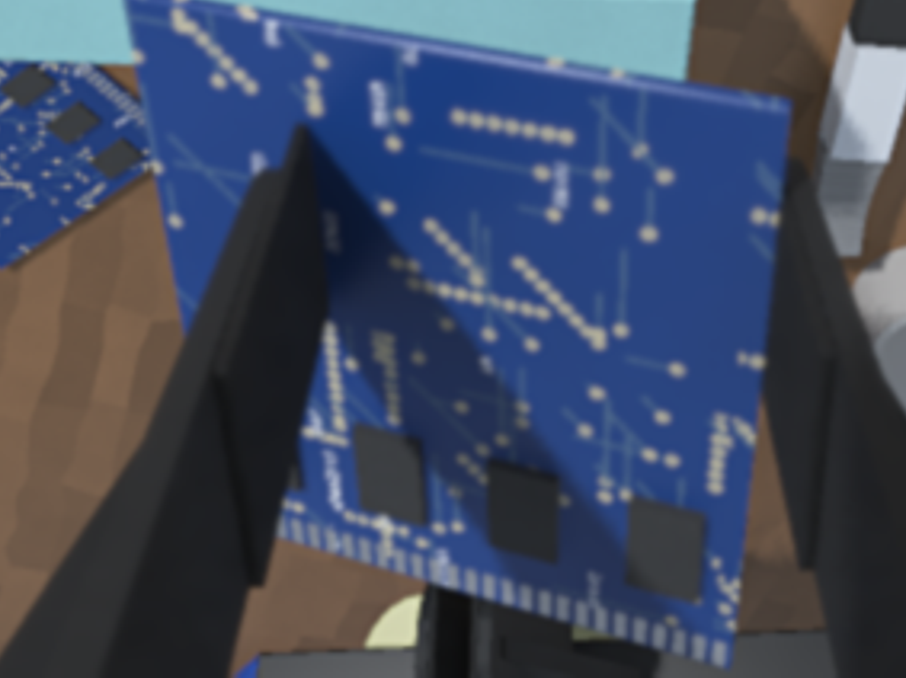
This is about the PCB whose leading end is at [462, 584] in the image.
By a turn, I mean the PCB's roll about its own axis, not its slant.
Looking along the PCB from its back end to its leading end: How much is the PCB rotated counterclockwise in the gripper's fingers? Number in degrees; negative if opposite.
-18
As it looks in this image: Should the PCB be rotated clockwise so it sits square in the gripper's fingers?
no
